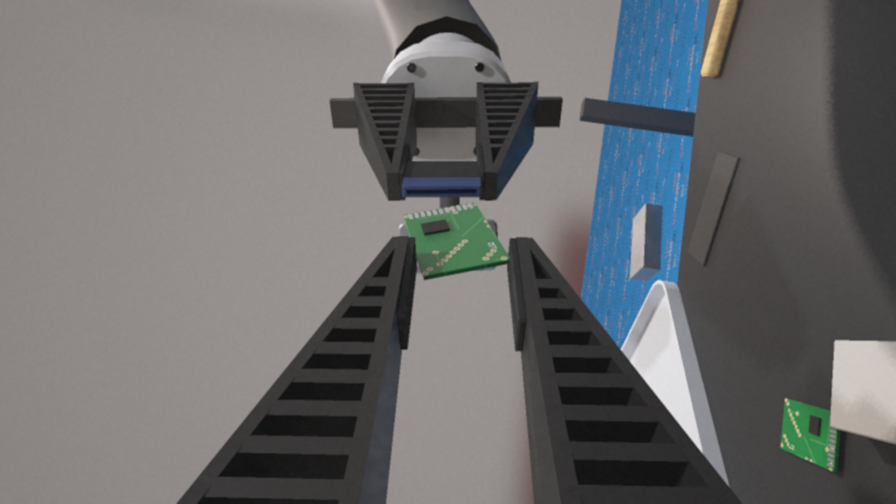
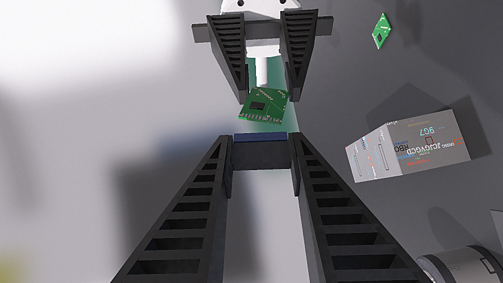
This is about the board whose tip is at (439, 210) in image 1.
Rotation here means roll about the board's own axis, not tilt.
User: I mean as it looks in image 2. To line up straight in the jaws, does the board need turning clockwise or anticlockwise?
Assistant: Anticlockwise

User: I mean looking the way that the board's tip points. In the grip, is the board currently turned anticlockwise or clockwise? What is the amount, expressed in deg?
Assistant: Anticlockwise, 4°

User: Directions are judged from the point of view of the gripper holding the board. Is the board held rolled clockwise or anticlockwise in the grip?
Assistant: Anticlockwise

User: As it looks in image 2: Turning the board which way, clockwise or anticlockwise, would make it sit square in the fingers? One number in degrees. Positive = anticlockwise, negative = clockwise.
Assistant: 4
